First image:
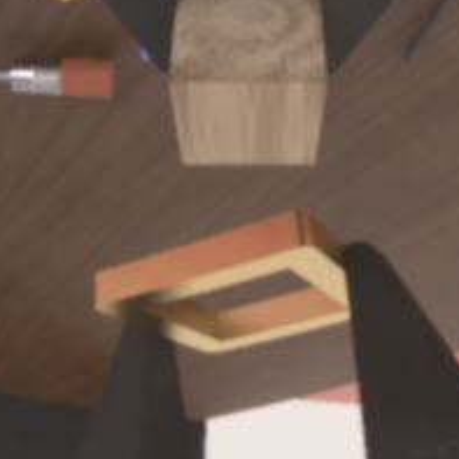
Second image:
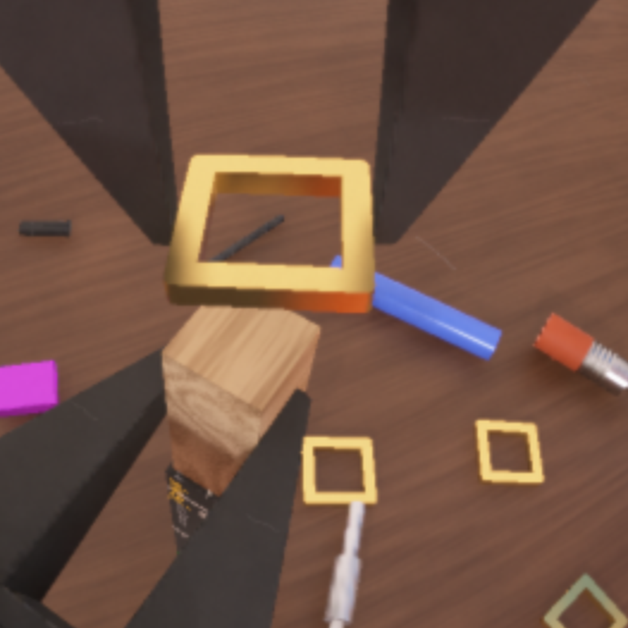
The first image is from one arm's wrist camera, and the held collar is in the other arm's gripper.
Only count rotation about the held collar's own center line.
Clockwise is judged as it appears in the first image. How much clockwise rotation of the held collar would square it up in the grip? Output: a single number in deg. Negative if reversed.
-4
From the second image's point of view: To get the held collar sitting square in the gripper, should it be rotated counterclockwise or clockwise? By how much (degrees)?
4° counterclockwise
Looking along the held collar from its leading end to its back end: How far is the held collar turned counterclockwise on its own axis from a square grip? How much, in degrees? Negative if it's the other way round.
4
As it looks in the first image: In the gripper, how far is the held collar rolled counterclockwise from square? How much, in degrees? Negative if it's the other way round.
-4
